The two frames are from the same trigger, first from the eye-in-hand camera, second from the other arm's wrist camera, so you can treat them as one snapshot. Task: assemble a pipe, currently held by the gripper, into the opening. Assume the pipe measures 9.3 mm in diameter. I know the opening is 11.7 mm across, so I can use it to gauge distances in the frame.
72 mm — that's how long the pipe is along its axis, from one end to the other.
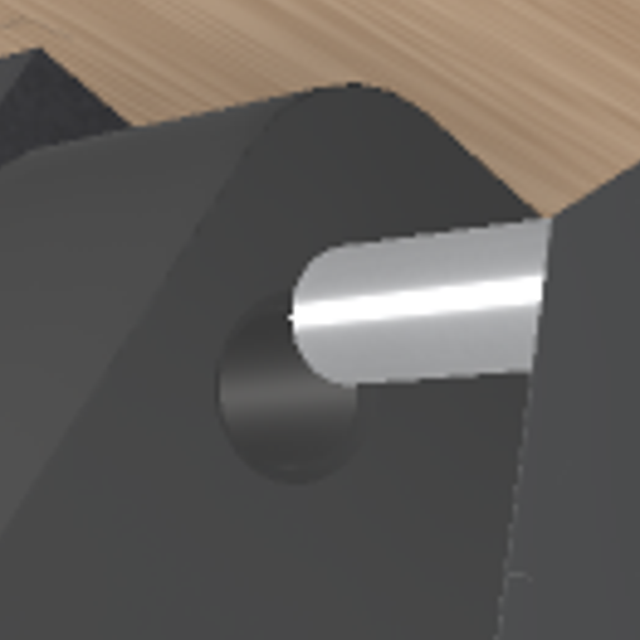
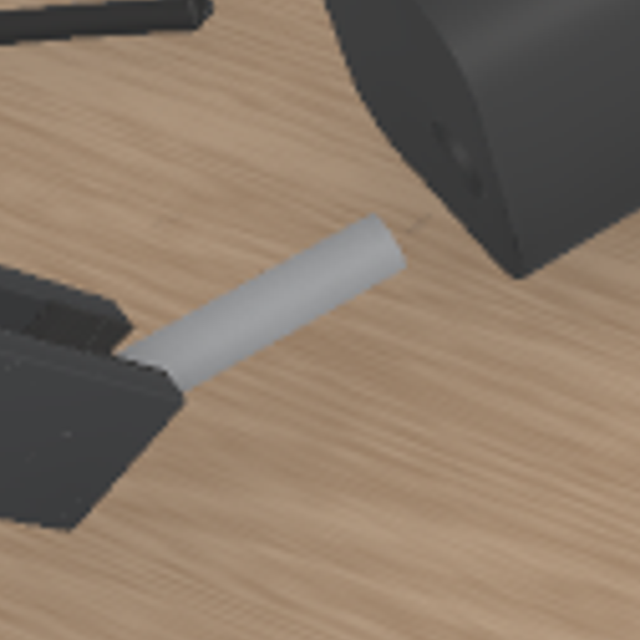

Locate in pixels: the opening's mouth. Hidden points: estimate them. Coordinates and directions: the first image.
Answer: (298, 386)

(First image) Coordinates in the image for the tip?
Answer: (349, 315)

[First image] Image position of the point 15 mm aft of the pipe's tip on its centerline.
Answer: (488, 299)

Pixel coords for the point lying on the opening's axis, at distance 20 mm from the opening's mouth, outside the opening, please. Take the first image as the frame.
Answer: (462, 370)

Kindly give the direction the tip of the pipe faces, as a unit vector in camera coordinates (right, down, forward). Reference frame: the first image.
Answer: [-0.70, 0.20, 0.68]

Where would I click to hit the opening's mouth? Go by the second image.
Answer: (458, 159)

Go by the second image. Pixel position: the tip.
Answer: (389, 240)

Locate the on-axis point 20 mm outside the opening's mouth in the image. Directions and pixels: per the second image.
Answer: (337, 227)

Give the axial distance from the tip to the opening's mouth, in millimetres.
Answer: 16 mm

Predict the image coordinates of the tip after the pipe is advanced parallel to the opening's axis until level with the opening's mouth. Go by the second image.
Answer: (483, 186)

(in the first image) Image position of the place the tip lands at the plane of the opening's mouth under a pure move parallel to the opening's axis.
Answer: (224, 329)

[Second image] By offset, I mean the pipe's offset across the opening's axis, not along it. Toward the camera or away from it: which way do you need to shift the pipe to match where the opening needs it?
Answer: Away

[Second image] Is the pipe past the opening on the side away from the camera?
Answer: No

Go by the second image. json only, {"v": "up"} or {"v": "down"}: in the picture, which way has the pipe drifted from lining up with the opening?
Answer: {"v": "down"}

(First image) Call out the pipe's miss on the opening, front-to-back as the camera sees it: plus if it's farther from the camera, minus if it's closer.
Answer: -6 mm

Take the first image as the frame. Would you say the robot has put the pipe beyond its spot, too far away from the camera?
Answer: No
